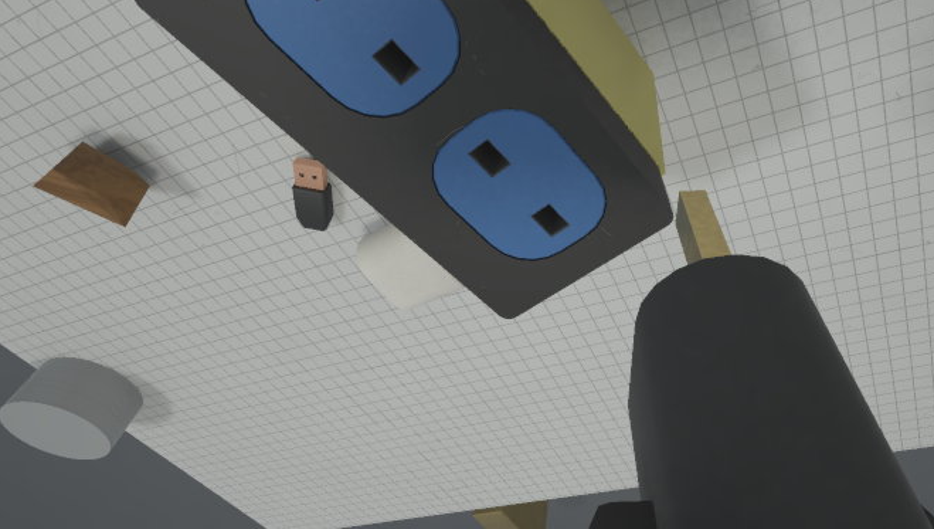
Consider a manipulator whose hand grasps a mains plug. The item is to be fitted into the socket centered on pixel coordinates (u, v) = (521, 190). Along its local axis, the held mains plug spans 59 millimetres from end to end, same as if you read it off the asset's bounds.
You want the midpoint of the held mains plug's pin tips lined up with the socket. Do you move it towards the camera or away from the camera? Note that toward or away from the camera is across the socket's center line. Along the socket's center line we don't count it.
Away
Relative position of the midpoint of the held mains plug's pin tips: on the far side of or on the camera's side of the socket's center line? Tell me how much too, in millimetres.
9.3 mm to the camera's side
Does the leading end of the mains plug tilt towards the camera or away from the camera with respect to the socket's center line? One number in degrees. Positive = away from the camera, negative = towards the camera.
-2
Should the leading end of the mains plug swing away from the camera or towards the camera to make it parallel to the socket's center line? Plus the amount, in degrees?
2° away
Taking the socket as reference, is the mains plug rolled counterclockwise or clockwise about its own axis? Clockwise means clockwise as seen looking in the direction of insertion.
Clockwise
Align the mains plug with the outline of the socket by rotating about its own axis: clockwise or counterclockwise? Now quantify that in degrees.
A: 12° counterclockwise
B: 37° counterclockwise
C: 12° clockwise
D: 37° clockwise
B
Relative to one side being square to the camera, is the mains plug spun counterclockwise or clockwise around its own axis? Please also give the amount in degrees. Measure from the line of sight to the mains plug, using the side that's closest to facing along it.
18° clockwise
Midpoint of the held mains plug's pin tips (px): [681, 259]
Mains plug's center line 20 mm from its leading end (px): [709, 355]
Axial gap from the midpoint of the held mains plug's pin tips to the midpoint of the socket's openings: 41.3 mm
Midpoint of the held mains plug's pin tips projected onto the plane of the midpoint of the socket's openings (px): [646, 143]
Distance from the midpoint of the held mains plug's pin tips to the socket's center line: 31.2 mm
